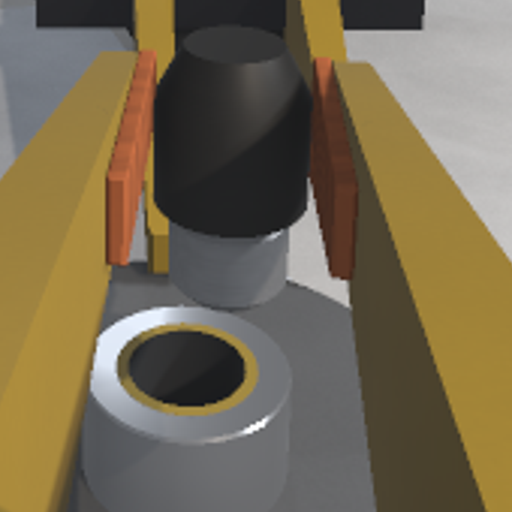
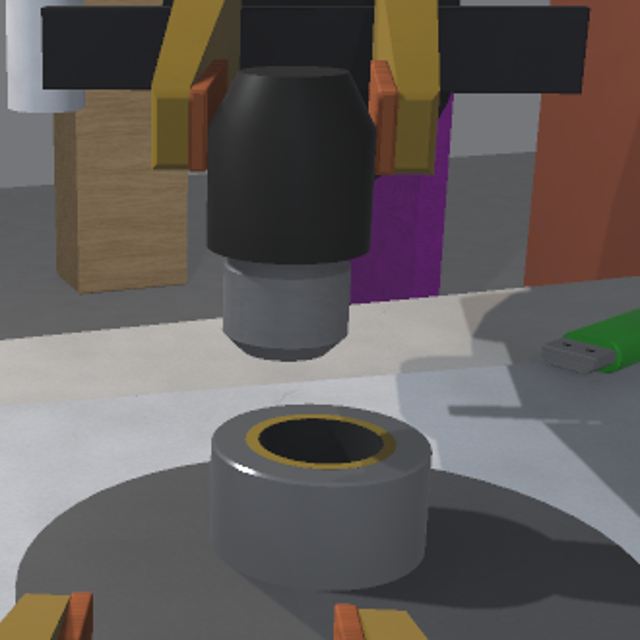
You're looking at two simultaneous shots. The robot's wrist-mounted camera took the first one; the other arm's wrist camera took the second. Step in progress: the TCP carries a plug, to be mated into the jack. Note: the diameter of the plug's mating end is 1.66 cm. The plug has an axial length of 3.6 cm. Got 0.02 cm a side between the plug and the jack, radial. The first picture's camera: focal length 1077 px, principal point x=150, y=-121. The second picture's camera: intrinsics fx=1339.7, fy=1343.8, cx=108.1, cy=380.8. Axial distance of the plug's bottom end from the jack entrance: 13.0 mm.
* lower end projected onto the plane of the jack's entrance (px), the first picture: x=224, y=368
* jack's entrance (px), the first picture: x=187, y=366
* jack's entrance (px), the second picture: x=320, y=440
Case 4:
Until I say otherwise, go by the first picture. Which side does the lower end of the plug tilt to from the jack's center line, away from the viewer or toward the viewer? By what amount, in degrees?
1 deg away
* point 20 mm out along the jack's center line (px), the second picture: x=326, y=298
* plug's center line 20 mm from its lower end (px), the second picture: x=289, y=199
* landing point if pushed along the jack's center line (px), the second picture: x=281, y=438
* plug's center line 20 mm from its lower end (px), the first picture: x=231, y=156
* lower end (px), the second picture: x=284, y=348
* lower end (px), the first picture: x=226, y=287
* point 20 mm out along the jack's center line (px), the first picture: x=190, y=239
